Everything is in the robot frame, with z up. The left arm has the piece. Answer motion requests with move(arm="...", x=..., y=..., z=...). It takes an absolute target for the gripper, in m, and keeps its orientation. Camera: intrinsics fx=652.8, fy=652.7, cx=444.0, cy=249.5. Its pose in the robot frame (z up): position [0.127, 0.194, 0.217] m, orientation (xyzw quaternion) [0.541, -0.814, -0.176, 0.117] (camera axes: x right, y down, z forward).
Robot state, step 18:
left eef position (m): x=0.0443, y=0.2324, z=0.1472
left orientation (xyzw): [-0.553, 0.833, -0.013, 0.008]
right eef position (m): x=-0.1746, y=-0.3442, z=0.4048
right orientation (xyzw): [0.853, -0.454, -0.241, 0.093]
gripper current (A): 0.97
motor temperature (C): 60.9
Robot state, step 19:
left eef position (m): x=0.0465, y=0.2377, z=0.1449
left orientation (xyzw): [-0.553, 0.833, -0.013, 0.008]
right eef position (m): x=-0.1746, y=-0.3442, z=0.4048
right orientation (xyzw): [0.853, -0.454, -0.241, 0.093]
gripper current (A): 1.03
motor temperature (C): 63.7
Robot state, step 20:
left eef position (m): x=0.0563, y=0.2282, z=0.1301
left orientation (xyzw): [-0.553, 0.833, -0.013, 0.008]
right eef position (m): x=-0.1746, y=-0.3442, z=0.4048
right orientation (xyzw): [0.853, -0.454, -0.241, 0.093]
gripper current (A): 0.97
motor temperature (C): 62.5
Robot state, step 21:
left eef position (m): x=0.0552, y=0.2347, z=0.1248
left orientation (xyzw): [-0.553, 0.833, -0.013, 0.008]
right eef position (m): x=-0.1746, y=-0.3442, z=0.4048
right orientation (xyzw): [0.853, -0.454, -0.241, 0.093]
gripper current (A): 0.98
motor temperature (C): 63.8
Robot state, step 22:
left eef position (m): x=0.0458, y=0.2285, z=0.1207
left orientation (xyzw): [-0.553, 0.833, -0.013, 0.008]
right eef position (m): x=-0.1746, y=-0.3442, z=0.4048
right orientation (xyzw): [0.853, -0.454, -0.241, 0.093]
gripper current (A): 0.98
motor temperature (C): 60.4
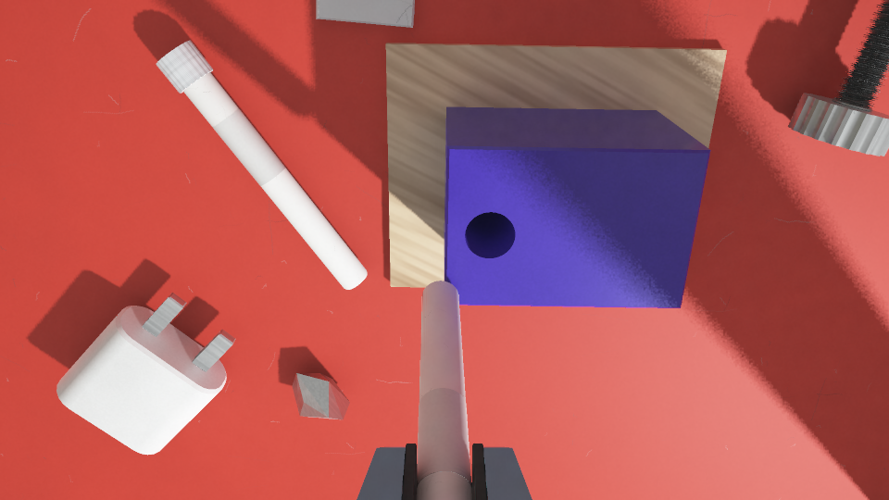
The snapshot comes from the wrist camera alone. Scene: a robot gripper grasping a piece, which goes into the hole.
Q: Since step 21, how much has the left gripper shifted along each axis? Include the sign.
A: x=-0.0094, y=-0.0062, z=-0.0041
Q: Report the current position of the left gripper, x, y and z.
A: x=0.0458, y=0.2285, z=0.1207
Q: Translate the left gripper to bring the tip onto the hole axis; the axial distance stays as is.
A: move(arm="left", x=0.0567, y=0.2091, z=0.1207)
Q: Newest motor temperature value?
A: 60.4 C
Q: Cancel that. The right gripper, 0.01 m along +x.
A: move(arm="right", x=-0.1646, y=-0.3442, z=0.4048)
